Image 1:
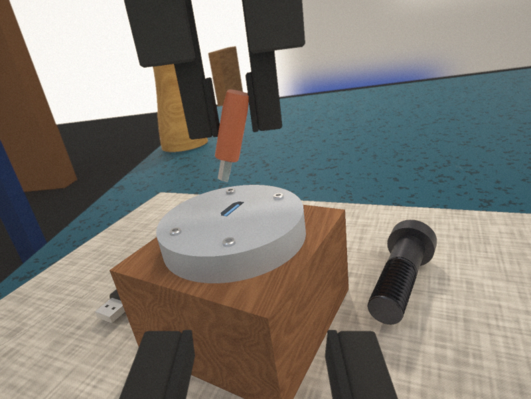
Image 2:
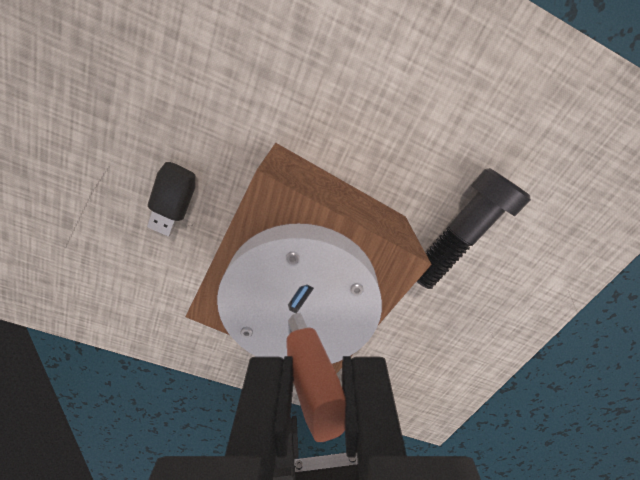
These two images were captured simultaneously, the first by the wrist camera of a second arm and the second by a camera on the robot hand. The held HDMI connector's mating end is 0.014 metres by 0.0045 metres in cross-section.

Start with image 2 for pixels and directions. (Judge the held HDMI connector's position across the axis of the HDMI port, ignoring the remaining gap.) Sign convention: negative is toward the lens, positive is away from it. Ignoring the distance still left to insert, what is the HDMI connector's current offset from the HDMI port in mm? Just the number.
0.8
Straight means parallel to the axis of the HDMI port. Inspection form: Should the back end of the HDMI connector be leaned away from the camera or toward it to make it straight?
The back end should be leaned 6° away from the camera.
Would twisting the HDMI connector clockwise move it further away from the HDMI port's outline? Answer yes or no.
No
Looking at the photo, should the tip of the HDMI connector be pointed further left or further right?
It should be pointed further right.
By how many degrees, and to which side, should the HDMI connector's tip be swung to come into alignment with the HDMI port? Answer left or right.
19 degrees, right
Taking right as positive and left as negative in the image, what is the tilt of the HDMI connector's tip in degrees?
-19°
